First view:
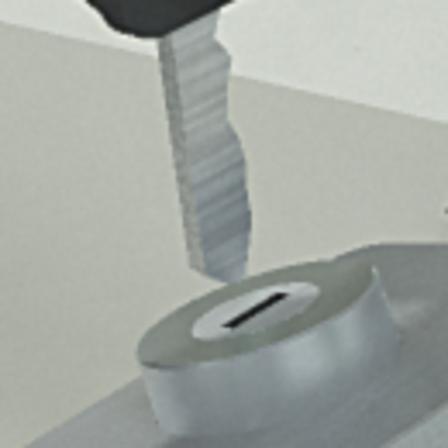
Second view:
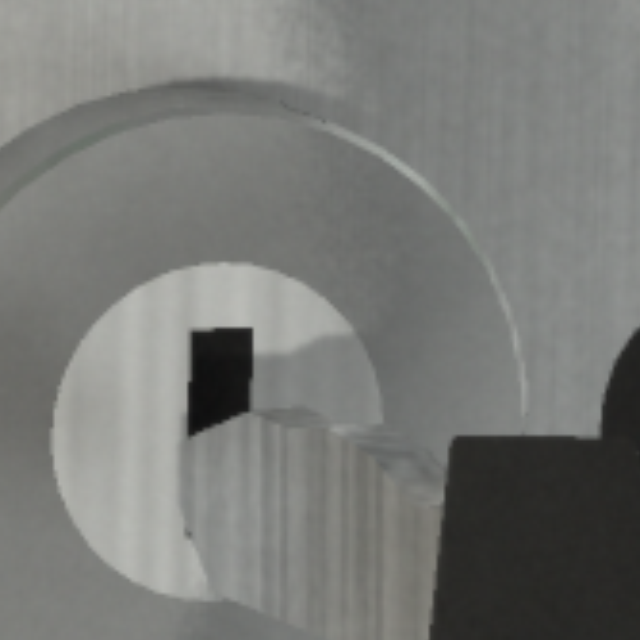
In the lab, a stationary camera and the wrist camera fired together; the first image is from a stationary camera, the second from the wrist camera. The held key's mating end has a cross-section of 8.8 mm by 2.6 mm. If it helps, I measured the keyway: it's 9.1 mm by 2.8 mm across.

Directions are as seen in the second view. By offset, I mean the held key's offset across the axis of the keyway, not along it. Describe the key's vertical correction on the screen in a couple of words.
Move it up
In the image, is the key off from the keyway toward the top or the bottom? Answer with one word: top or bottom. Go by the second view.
bottom
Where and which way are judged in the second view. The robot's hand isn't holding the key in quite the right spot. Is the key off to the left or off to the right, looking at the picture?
It's off to the left.
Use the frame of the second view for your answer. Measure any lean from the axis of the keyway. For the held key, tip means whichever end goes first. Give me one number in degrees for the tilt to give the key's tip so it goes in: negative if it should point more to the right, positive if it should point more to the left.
-15°
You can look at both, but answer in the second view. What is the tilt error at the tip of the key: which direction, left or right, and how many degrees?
Left, 15°
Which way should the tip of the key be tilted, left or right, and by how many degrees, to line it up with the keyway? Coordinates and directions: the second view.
Right, 15 degrees
